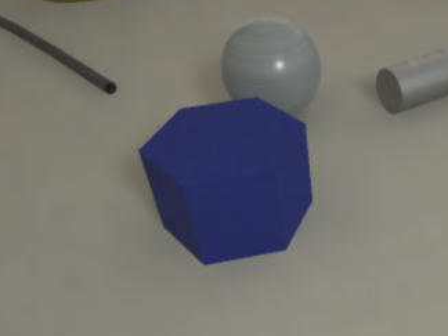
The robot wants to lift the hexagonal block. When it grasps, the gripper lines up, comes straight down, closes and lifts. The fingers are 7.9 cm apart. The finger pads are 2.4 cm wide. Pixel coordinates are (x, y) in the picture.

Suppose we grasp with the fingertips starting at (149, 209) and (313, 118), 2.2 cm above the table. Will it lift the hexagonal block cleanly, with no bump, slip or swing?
Yes.
